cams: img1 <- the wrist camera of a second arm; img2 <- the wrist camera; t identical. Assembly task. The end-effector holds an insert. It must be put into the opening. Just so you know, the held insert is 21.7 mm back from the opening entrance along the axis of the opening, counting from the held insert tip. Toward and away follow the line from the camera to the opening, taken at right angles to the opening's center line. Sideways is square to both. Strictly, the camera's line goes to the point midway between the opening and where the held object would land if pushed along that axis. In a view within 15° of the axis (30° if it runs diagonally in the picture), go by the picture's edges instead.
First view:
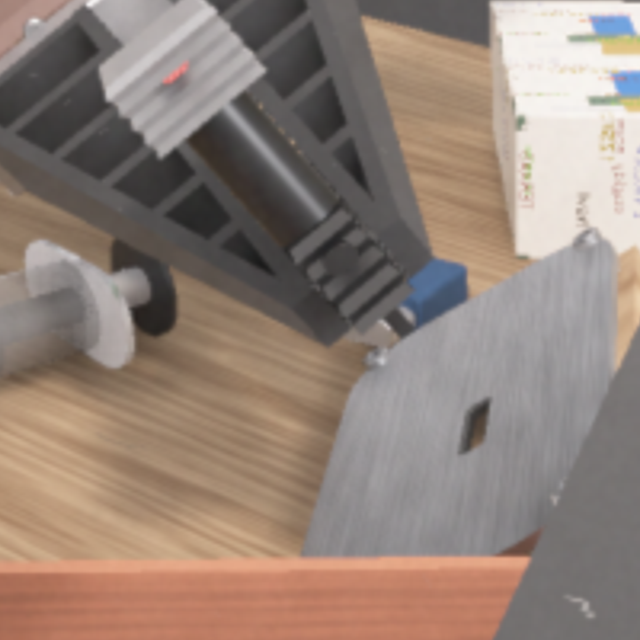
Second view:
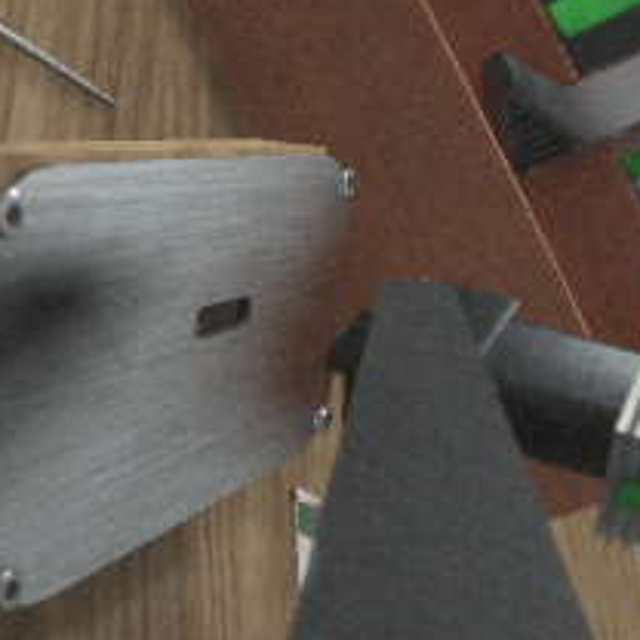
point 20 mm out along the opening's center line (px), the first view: (405, 332)
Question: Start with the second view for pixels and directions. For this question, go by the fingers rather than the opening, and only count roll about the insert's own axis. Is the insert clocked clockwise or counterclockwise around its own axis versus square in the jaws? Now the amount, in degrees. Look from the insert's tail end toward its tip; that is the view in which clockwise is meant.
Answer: 0°
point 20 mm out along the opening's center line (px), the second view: (333, 339)
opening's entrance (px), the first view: (475, 425)
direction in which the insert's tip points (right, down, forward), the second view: [-0.92, -0.25, 0.32]
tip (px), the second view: (344, 338)
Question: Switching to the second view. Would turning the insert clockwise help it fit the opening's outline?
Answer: Yes.
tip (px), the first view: (400, 324)
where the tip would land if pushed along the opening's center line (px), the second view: (225, 314)
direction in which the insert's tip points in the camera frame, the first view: [0.56, 0.69, 0.45]
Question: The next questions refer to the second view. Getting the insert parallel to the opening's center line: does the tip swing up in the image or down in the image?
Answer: down
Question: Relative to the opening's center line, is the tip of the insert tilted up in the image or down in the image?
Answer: up
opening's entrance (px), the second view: (224, 317)
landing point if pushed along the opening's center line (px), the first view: (476, 425)
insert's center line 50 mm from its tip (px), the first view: (183, 76)
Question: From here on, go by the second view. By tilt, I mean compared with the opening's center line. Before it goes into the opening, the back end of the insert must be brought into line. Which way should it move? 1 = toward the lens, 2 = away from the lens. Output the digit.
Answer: 1
